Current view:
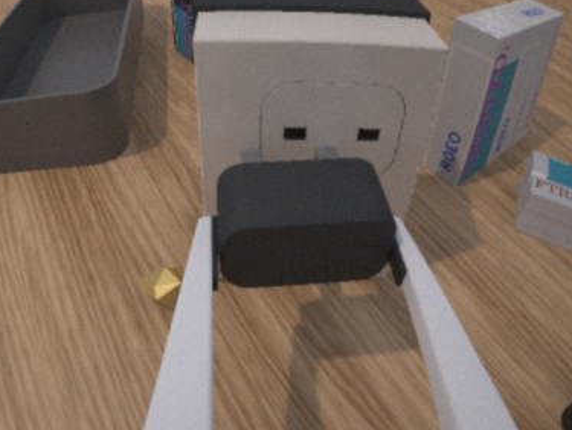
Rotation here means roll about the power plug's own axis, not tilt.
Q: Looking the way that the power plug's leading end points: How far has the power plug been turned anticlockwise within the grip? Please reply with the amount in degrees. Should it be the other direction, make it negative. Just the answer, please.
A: 4
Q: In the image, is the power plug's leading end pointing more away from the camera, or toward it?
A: Away
